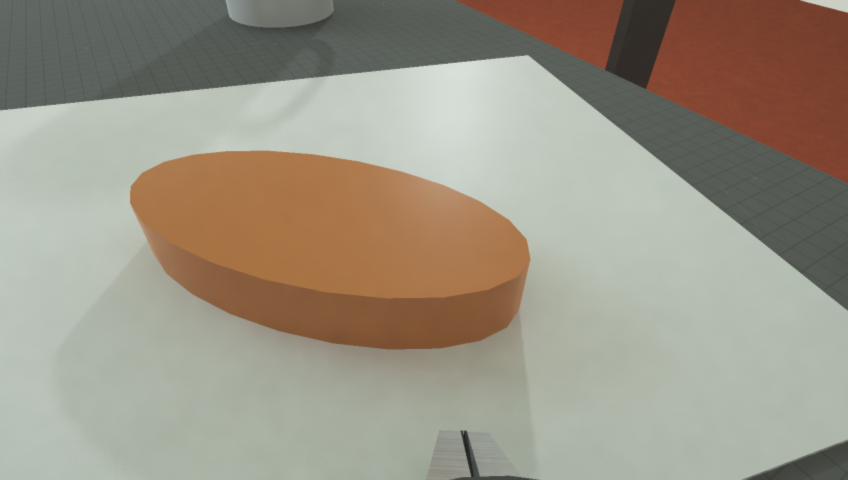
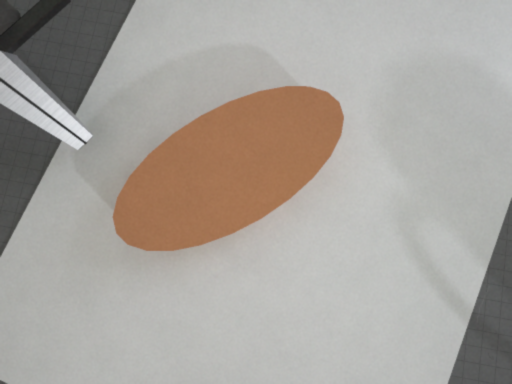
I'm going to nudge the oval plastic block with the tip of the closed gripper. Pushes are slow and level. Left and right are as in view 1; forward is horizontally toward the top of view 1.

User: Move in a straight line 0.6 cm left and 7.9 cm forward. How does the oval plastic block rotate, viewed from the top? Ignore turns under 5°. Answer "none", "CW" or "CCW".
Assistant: CCW

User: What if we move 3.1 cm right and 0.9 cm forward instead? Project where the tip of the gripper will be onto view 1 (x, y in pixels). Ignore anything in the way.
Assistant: (576, 413)
